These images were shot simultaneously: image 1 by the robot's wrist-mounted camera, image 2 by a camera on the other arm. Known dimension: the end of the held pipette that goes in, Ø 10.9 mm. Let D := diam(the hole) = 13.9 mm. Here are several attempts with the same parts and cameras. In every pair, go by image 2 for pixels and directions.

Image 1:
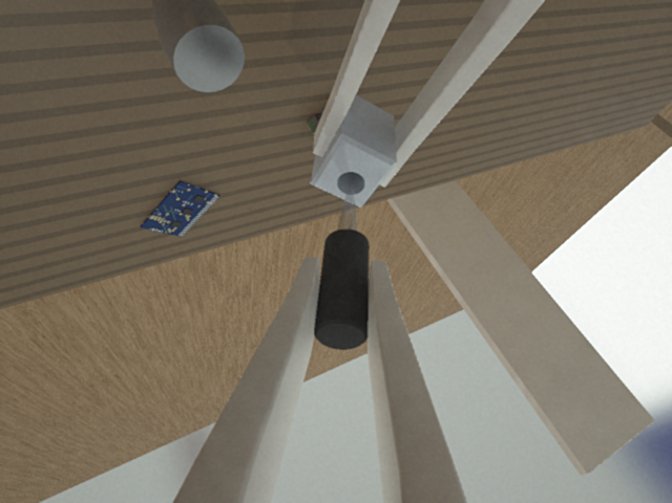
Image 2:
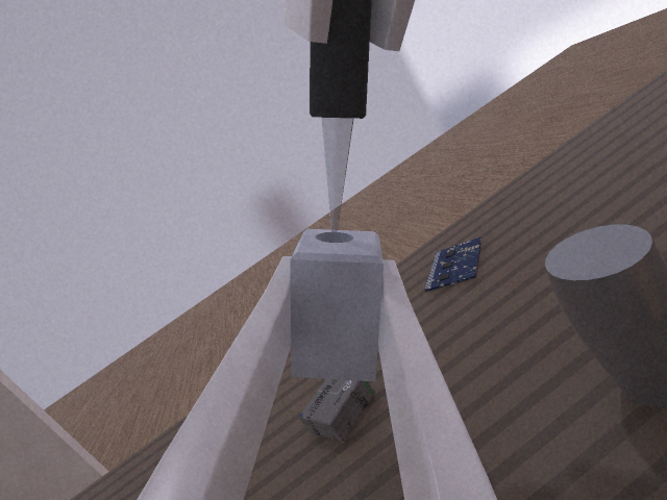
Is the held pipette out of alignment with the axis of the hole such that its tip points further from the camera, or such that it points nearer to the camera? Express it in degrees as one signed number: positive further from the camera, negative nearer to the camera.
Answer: 0.0
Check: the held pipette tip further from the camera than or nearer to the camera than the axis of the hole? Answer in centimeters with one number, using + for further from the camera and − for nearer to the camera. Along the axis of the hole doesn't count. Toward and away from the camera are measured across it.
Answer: 0.0
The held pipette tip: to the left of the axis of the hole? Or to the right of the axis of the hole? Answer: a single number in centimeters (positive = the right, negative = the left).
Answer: 0.0
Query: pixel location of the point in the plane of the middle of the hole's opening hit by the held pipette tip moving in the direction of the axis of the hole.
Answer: (334, 237)
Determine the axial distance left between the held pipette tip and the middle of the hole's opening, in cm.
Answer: 0.2 cm

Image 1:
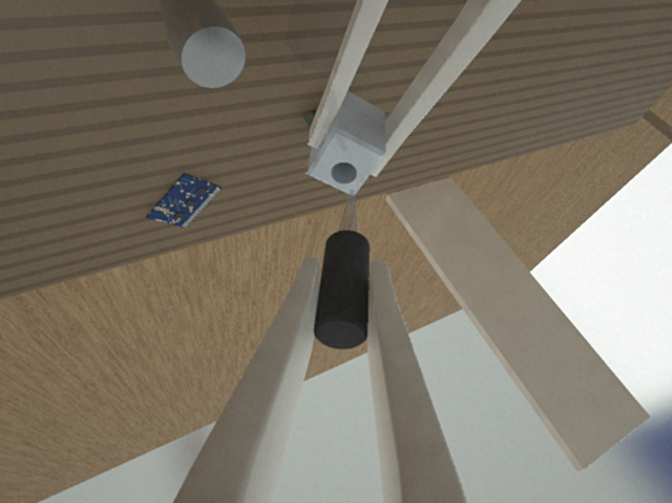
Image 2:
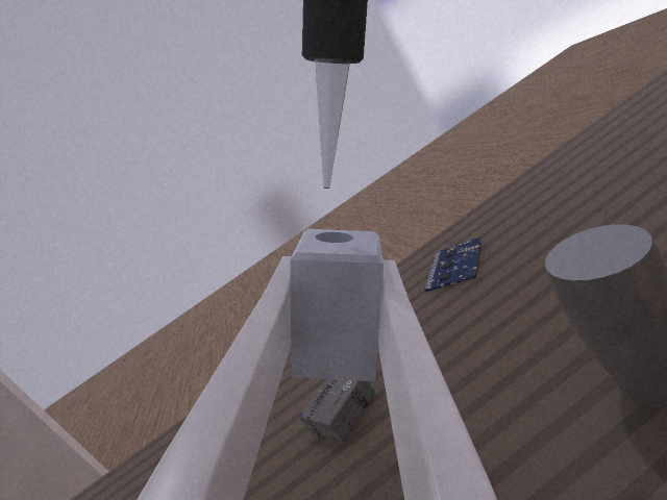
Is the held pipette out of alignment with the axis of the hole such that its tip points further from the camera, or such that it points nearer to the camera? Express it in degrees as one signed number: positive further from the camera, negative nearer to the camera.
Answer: 1.9
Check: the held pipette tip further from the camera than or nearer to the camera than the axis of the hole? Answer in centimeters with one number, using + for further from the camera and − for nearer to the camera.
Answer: -0.5
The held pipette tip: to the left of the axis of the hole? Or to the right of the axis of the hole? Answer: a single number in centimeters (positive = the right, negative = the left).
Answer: -0.3
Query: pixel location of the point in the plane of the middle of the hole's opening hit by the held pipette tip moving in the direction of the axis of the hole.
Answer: (325, 240)
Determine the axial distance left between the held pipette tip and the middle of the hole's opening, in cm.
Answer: 1.9 cm

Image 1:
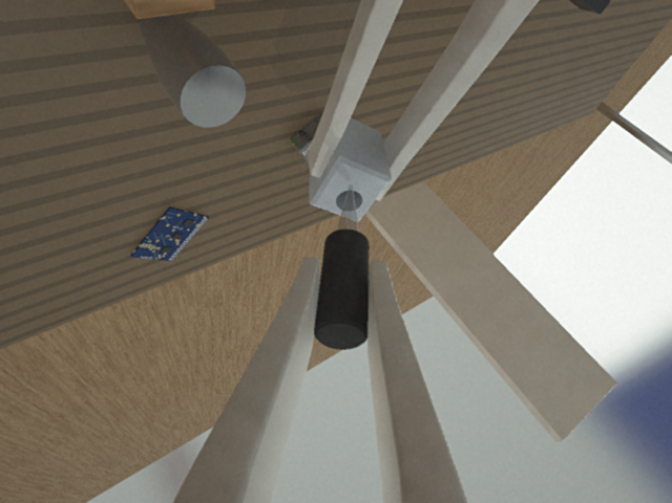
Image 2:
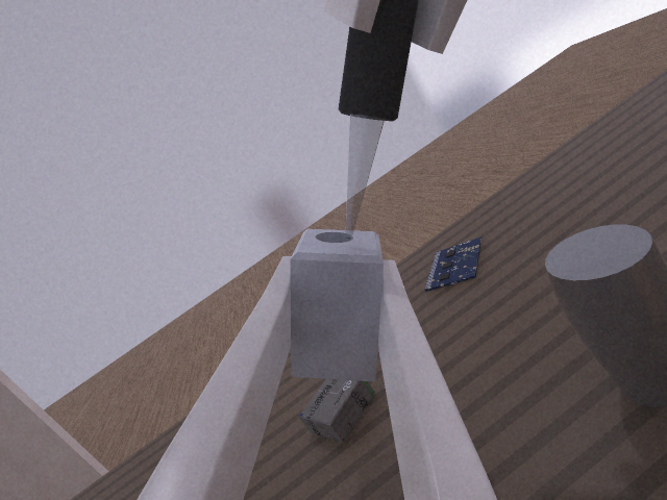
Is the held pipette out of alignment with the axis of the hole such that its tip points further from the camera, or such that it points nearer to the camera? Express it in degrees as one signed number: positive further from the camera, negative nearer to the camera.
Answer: -2.9
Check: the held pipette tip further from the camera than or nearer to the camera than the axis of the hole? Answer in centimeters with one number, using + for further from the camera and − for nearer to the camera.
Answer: -1.1
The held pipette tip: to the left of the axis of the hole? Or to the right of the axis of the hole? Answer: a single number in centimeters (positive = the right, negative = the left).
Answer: 0.5
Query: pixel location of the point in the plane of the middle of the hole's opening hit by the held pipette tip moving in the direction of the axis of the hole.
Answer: (348, 246)
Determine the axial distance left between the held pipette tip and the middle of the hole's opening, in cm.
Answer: 0.3 cm

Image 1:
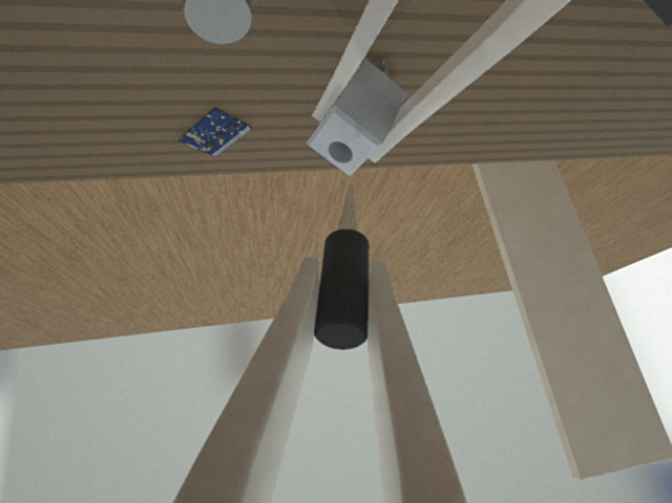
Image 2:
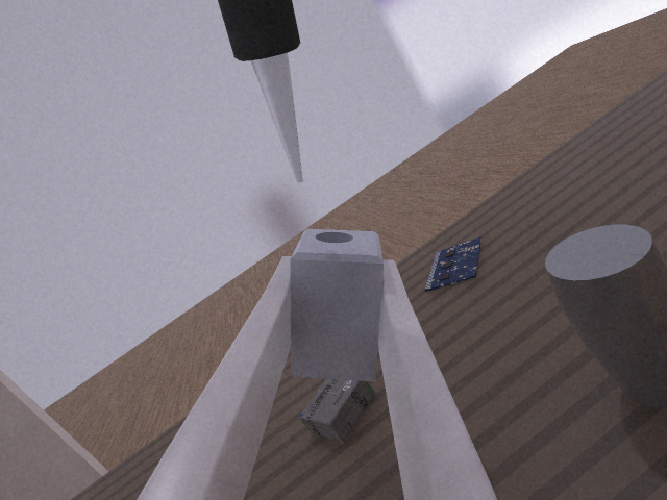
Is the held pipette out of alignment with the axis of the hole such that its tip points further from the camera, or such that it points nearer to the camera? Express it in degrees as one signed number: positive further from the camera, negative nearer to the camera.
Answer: 15.8
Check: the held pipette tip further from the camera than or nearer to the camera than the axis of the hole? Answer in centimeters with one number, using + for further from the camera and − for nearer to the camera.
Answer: -0.6
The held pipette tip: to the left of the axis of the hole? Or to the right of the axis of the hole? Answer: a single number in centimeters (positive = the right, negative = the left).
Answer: -1.2
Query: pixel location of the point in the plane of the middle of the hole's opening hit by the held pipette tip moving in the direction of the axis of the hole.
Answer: (299, 241)
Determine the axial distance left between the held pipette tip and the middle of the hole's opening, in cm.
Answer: 2.1 cm
